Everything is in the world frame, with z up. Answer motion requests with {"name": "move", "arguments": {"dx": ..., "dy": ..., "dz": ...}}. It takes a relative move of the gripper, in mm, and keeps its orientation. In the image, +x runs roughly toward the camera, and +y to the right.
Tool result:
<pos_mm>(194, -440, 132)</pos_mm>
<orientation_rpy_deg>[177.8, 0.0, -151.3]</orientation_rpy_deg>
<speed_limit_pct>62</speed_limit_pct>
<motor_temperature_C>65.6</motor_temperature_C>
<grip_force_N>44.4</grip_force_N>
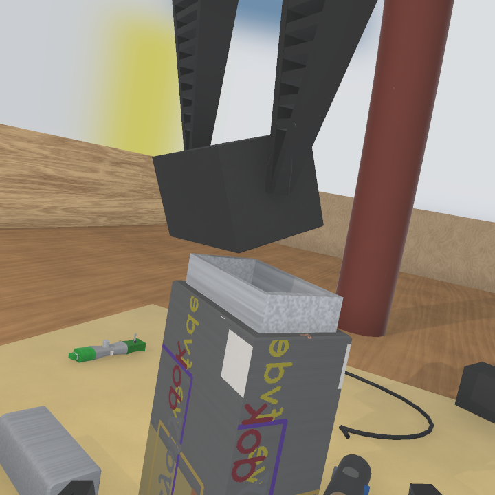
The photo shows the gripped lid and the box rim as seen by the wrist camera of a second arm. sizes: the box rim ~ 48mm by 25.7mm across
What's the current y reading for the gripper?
-440

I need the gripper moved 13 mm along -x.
{"name": "move", "arguments": {"dx": -13, "dy": 0, "dz": 0}}
